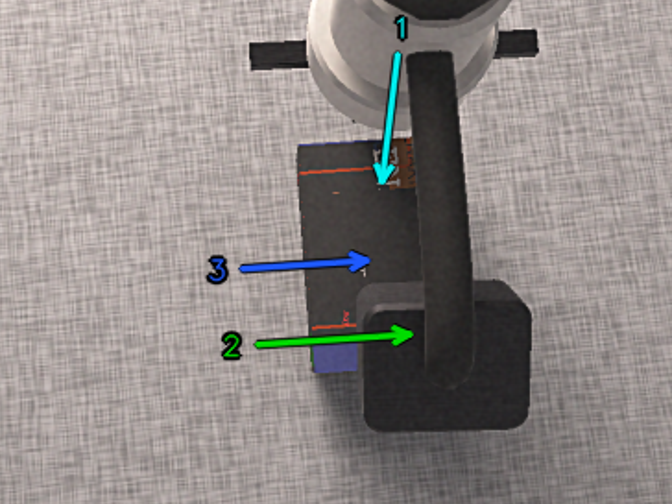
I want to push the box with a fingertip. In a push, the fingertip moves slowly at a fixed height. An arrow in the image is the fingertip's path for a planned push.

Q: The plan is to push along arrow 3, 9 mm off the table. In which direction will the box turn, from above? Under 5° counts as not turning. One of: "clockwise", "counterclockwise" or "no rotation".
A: no rotation
